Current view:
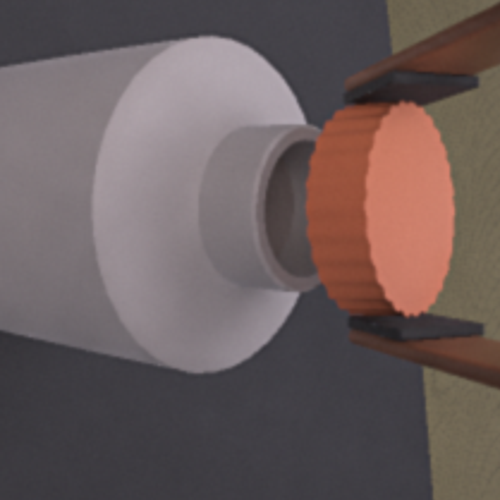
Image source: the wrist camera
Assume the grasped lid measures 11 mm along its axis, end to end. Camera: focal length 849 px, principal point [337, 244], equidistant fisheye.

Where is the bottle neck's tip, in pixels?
[307, 208]
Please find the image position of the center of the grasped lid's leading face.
[360, 210]
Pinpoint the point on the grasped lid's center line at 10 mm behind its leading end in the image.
[408, 208]
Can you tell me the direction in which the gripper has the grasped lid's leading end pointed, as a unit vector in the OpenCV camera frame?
[-0.87, 0.01, 0.49]
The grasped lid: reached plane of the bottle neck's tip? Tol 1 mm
No
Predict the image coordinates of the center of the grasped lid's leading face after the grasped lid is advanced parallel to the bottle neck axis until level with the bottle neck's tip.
[316, 208]
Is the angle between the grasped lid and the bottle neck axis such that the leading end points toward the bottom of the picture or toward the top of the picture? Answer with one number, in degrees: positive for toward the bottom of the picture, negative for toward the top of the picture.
+4
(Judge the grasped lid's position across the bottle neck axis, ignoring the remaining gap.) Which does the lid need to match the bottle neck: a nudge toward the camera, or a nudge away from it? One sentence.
It needs a nudge toward the camera.
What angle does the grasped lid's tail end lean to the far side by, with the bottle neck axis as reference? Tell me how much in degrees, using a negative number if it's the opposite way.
+4
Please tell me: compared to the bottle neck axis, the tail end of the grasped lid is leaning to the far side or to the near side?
Far side
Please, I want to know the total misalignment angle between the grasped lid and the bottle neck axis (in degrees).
5
